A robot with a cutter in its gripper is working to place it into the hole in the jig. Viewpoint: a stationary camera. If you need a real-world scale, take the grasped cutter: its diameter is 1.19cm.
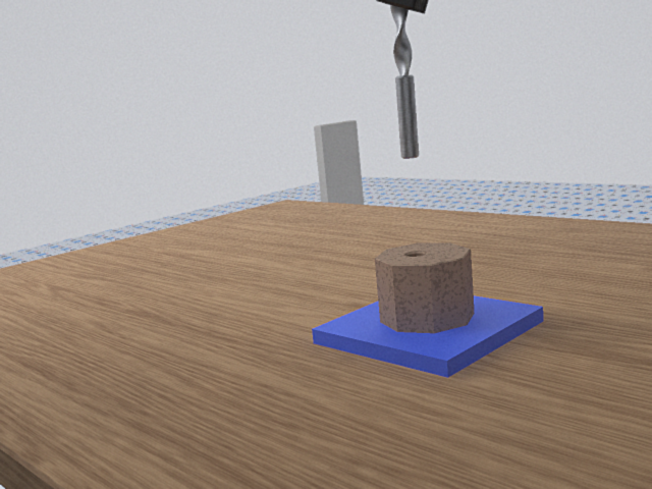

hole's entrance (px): (415, 253)
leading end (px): (410, 157)
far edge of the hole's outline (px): (415, 251)
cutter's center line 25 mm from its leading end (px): (407, 118)
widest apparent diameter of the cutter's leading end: 15 px
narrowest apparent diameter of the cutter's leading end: 2 px
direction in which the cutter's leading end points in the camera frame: [0.10, 0.97, 0.21]
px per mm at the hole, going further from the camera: 0.4
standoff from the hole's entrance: 63.9 mm
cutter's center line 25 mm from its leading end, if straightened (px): (407, 118)
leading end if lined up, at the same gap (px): (408, 158)
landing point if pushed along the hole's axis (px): (417, 253)
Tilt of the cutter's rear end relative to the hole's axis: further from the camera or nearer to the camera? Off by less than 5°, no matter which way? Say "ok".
ok
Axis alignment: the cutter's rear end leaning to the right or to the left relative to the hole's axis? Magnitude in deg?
0°
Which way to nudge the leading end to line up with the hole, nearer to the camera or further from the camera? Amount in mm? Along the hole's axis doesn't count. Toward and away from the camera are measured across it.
Hard to tell from this view: probably between 11.0 mm nearer and 2.0 mm further. A closer look or another angle would help.
